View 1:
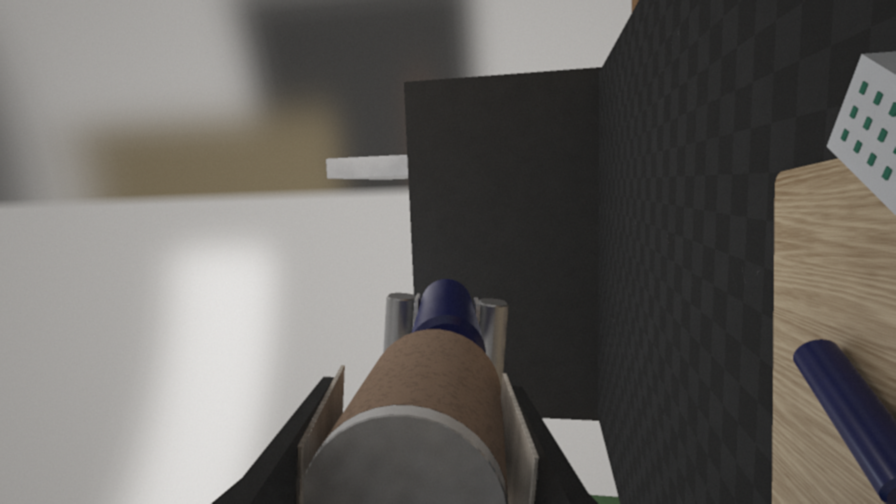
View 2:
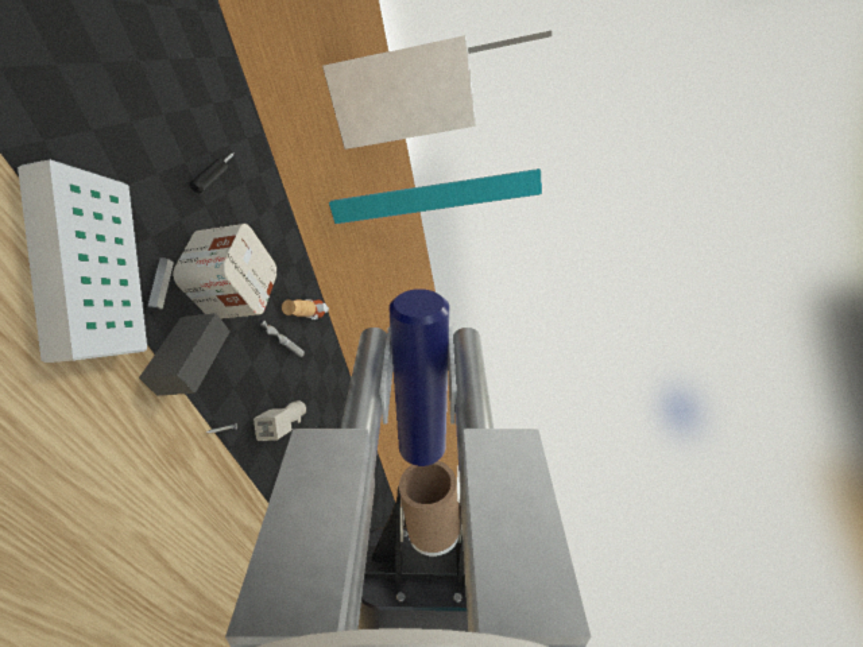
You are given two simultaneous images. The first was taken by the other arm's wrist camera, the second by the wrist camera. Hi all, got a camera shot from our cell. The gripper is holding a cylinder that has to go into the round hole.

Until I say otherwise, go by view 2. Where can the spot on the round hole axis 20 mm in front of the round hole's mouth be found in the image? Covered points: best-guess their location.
[424, 458]

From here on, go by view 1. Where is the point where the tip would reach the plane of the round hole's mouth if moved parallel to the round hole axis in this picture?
[436, 394]

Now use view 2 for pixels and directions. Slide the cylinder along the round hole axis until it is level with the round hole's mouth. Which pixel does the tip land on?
[427, 483]

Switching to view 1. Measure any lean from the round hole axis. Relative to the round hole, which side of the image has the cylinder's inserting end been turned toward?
Right

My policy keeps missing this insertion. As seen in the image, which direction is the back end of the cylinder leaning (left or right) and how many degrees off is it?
Left, 4 degrees

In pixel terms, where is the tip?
[446, 356]

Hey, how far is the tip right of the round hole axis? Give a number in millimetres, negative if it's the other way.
0.3

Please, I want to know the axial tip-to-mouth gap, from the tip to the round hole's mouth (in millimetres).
27.3

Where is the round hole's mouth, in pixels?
[435, 393]

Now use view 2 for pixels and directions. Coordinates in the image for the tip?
[422, 448]

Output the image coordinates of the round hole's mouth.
[427, 483]

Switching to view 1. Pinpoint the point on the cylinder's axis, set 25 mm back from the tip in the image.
[446, 335]

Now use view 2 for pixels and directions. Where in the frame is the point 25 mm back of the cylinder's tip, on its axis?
[421, 414]

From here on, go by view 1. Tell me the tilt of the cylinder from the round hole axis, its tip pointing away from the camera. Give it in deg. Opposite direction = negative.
-4

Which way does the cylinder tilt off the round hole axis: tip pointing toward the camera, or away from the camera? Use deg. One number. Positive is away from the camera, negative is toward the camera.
-4

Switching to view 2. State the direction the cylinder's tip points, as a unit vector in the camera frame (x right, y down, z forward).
[0.00, 0.80, 0.60]

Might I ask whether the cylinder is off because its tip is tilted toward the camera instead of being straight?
No

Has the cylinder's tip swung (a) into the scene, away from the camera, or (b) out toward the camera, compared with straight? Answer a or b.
a
